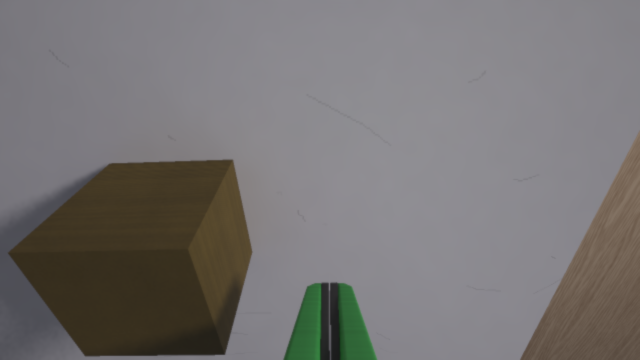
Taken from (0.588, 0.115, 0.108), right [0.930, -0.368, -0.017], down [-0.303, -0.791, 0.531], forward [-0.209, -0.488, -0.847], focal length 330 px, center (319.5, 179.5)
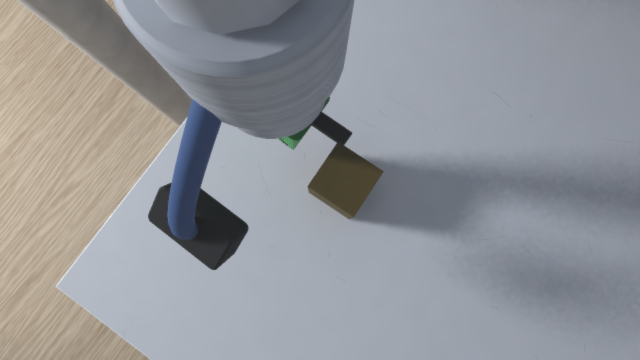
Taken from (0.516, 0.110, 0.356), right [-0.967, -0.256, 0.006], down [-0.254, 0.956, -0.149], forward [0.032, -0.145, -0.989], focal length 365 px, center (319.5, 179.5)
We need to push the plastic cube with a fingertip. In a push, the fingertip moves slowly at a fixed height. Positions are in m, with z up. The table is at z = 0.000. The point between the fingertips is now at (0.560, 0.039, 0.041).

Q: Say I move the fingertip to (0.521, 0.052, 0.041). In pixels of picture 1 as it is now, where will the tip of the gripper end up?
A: (196, 291)

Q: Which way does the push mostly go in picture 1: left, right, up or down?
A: left

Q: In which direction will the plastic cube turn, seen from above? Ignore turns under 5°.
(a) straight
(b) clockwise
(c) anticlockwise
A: a
